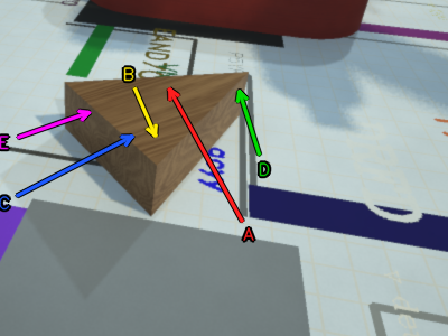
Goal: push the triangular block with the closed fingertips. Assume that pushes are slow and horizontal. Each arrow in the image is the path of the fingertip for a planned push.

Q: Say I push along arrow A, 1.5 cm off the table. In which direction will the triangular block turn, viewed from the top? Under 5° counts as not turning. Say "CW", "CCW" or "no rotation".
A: CCW
